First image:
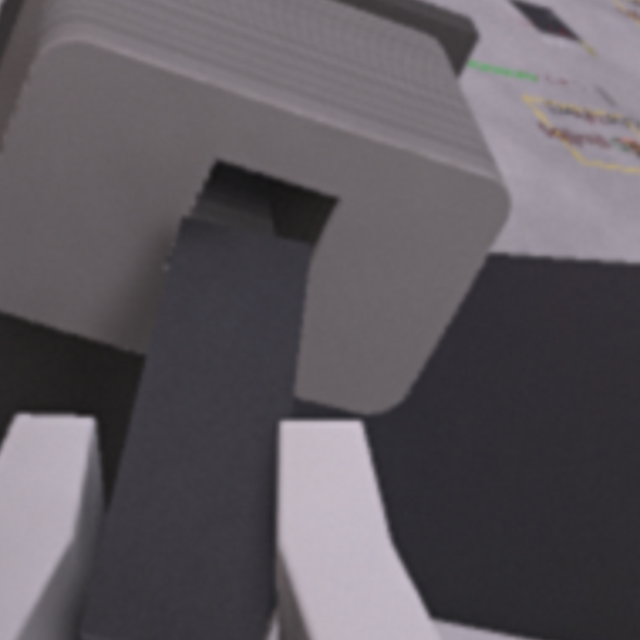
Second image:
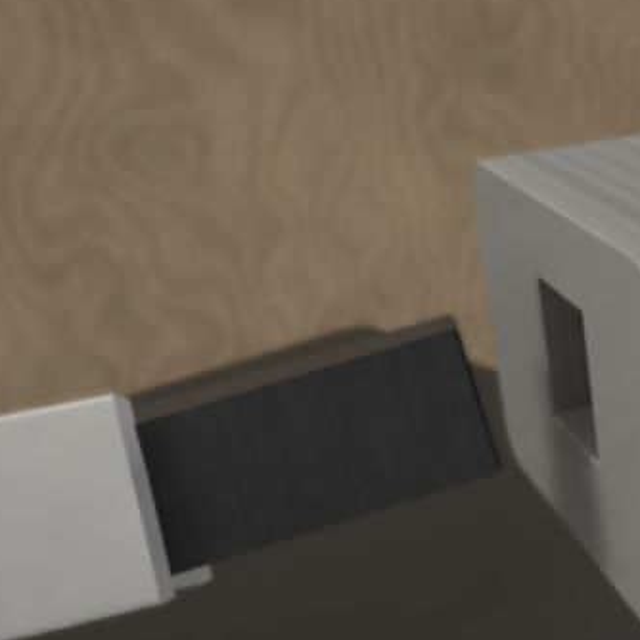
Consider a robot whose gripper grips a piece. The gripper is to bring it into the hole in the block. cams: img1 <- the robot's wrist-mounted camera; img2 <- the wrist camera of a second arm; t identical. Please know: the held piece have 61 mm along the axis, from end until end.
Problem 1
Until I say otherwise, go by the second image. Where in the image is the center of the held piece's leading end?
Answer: (477, 388)
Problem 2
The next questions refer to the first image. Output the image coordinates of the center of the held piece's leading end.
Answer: (235, 277)
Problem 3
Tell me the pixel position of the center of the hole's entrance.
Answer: (252, 234)
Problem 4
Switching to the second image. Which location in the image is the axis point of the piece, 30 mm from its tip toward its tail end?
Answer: (197, 475)
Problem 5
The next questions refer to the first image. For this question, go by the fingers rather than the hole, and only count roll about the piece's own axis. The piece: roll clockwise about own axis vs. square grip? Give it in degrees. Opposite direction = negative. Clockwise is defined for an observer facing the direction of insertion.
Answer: 12
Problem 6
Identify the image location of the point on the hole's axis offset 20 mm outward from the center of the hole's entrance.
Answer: (267, 330)
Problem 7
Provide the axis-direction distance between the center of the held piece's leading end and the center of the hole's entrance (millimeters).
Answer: 9.2 mm
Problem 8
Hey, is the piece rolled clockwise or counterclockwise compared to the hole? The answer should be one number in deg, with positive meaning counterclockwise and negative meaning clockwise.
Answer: 12
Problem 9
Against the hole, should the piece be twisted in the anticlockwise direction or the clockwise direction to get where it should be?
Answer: clockwise
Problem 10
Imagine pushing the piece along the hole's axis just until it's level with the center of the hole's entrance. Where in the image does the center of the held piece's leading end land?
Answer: (229, 235)
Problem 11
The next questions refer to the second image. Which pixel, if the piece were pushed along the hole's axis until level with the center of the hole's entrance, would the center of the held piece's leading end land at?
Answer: (559, 371)
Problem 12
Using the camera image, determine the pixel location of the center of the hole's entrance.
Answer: (565, 368)
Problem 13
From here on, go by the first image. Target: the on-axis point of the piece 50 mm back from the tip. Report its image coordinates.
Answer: (172, 611)
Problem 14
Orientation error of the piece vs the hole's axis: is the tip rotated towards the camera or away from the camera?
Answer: towards
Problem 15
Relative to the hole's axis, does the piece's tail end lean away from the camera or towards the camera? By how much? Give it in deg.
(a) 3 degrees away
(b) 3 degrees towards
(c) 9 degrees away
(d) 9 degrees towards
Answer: a
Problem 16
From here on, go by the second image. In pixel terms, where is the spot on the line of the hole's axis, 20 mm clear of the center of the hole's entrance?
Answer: (378, 408)
